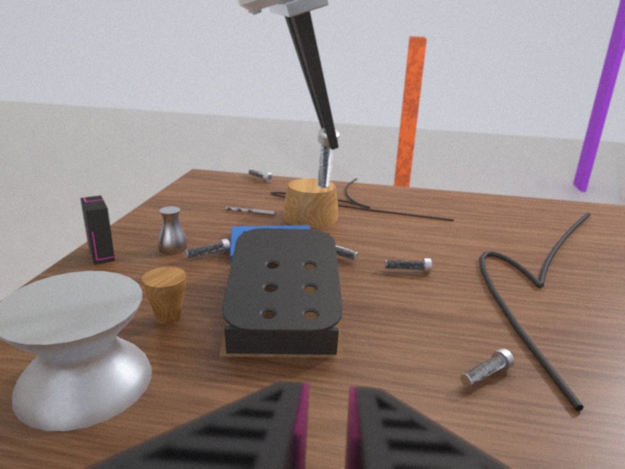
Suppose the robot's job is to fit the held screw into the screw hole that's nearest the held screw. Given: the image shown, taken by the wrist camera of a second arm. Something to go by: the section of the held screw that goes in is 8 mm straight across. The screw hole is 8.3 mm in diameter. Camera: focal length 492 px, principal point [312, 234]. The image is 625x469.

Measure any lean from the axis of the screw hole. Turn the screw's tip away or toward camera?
toward
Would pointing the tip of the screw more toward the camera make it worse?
No
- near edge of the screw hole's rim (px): [309, 268]
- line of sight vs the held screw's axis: 56°
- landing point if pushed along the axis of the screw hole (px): [318, 265]
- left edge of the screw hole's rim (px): [303, 264]
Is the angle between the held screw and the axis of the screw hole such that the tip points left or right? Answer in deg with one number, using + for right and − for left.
-2
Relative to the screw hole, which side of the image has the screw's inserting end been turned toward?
Left
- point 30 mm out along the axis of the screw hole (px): [310, 228]
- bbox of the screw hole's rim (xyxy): [303, 261, 315, 268]
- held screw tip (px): [323, 184]
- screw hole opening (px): [309, 264]
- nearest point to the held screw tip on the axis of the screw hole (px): [312, 184]
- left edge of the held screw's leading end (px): [317, 184]
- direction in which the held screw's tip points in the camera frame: [-0.07, 0.77, 0.64]
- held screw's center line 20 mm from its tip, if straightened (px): [324, 155]
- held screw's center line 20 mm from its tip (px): [326, 157]
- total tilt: 8°
